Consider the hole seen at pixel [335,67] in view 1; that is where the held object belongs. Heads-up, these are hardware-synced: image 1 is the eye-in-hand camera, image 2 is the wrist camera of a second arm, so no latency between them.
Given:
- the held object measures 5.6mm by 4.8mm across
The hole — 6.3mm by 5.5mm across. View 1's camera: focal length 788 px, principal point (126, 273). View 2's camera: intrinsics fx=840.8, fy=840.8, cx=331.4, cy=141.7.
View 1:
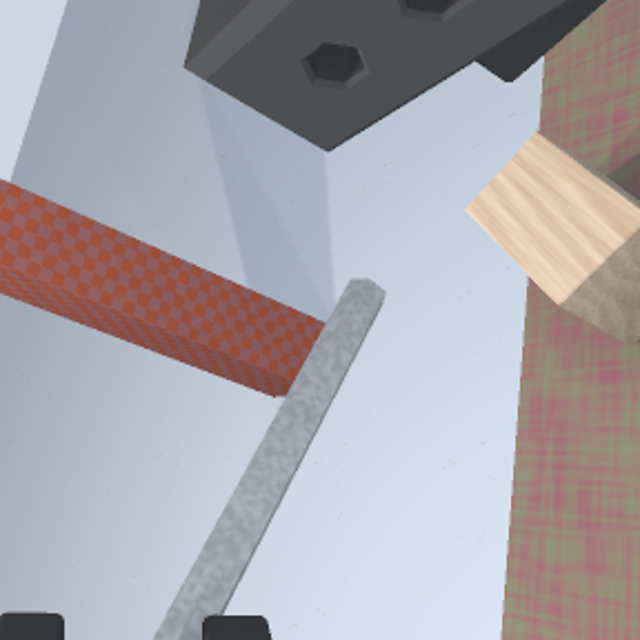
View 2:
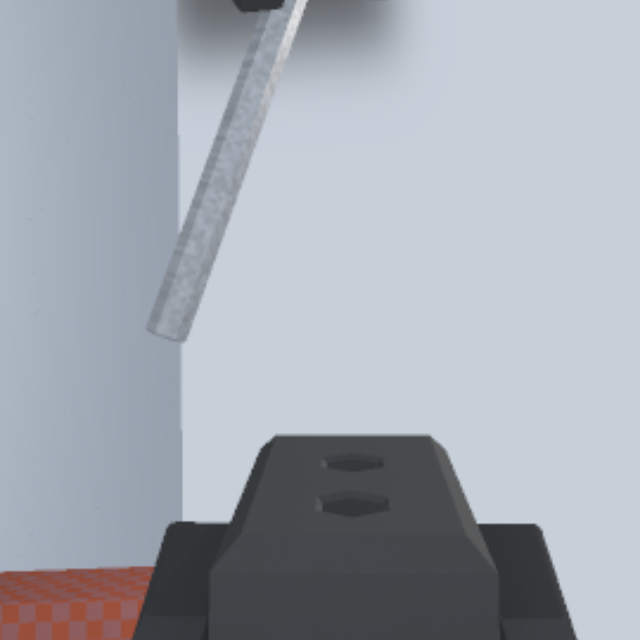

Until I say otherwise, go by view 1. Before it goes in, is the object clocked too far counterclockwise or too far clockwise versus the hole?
clockwise

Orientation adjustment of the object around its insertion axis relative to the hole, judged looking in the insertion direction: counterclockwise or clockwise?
counterclockwise

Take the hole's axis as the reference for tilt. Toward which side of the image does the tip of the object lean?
Right

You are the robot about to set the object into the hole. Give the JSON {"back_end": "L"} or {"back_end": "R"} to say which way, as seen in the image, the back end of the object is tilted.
{"back_end": "L"}

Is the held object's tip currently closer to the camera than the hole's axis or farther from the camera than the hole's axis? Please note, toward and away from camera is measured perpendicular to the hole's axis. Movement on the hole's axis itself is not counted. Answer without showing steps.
farther

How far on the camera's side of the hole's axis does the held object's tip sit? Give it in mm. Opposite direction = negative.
-30

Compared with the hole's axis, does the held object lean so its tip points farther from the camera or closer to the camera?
farther

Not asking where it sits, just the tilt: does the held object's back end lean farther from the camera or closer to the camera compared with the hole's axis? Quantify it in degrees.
7.3° closer
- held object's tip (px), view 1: (367, 289)
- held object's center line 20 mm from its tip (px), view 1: (303, 411)
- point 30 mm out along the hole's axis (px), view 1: (300, 314)
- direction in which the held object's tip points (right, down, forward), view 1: [0.53, -0.73, 0.44]
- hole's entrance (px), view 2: (352, 462)
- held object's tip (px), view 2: (165, 337)
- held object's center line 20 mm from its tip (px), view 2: (217, 192)
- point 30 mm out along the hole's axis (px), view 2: (350, 179)
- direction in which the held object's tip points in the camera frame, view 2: [-0.31, 0.93, -0.19]
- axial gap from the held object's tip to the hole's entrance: 11 mm
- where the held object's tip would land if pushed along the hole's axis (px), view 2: (163, 420)
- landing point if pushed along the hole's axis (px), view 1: (374, 222)

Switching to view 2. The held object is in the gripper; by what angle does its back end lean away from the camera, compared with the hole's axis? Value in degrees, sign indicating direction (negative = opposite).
+3.9

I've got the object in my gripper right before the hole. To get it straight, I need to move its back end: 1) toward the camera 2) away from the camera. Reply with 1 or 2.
1

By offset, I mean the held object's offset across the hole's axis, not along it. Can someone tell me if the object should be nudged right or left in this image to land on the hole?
It should be nudged right.

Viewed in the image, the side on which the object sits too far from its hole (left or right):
Left
